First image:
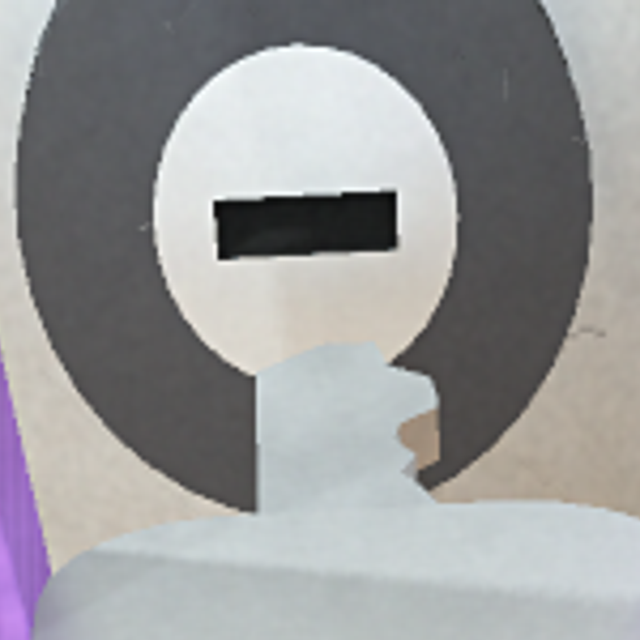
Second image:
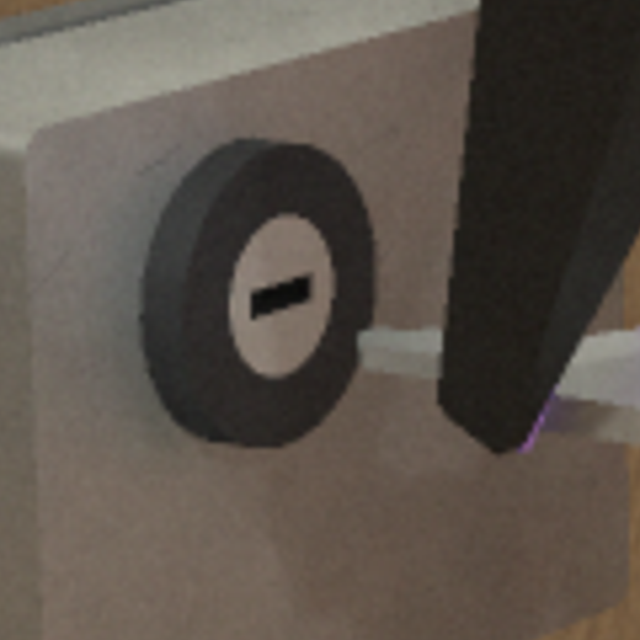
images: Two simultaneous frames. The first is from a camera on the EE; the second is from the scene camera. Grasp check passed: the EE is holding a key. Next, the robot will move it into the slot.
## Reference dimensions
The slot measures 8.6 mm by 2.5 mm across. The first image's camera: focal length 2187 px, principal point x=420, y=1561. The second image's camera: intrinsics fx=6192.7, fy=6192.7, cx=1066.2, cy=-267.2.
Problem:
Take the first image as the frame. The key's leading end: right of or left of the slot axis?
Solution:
Right

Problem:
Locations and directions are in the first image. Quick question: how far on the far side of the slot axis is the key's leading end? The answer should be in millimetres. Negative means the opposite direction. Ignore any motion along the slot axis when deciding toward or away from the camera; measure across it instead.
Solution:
4

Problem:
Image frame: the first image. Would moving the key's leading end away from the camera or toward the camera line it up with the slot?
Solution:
Toward

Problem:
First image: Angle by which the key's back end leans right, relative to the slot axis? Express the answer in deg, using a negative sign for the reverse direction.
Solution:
0

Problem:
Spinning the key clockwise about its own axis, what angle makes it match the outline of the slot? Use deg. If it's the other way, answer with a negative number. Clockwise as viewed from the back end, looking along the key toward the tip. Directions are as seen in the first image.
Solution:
0

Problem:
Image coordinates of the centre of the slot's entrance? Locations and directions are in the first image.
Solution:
x=306, y=225

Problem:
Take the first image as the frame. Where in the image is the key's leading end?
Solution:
x=348, y=369

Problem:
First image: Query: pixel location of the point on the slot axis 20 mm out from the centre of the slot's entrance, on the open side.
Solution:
x=316, y=381

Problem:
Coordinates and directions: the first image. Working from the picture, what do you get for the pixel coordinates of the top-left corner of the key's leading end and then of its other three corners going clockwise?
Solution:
x=319, y=344, x=374, y=341, x=376, y=394, x=322, y=396

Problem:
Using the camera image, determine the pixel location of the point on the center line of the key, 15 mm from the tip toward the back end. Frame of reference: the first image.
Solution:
x=360, y=502

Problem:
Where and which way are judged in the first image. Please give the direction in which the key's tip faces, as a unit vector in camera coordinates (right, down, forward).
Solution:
[-0.05, -0.73, 0.68]

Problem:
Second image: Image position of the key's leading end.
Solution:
x=367, y=342

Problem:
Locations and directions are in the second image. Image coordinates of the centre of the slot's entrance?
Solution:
x=281, y=296

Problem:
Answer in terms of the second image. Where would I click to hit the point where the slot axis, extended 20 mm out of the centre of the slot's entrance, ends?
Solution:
x=462, y=321

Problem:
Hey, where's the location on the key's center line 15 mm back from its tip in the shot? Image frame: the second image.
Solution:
x=504, y=362

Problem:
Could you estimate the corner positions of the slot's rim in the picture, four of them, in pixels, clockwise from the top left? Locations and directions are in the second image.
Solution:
x=250, y=291, x=311, y=272, x=312, y=300, x=251, y=320

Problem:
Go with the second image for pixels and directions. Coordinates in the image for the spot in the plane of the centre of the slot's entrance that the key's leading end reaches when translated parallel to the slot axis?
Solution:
x=293, y=332

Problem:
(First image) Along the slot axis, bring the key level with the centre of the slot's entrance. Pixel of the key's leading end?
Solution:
x=342, y=307
